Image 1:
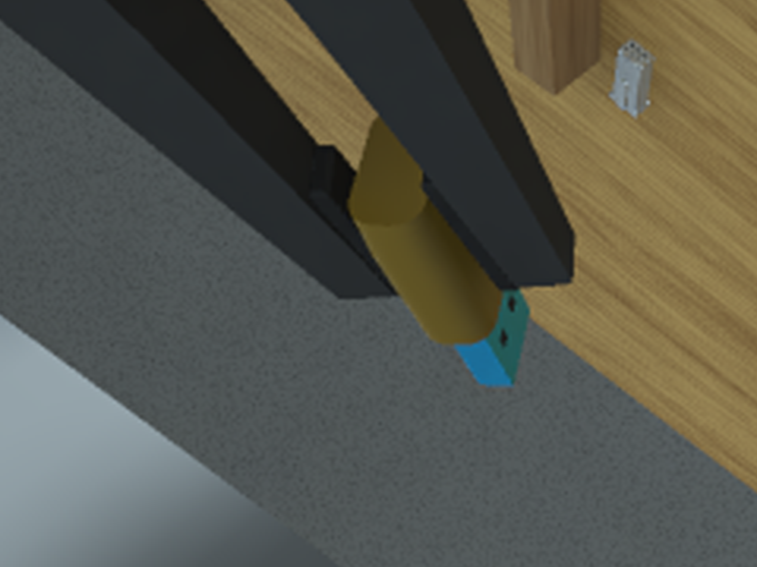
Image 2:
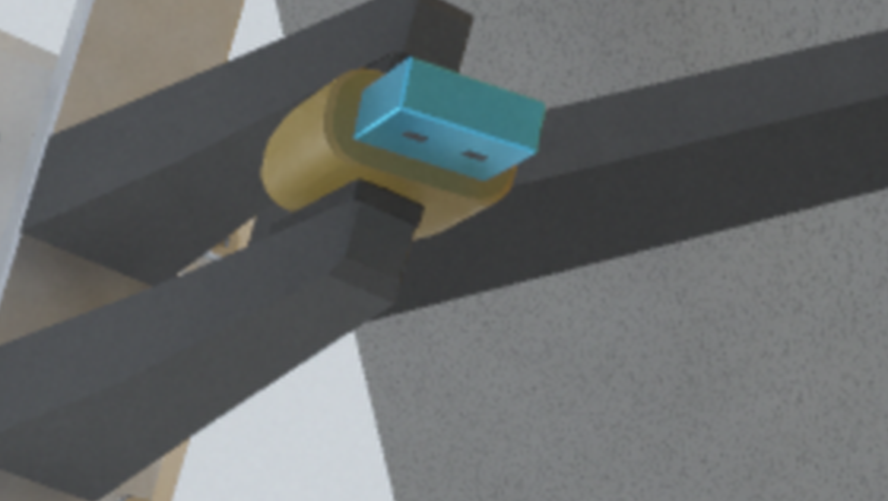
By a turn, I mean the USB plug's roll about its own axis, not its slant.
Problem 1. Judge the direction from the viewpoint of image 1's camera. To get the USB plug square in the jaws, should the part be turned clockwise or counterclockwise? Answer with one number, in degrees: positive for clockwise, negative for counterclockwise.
-5
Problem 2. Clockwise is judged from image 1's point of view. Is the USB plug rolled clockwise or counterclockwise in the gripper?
Clockwise
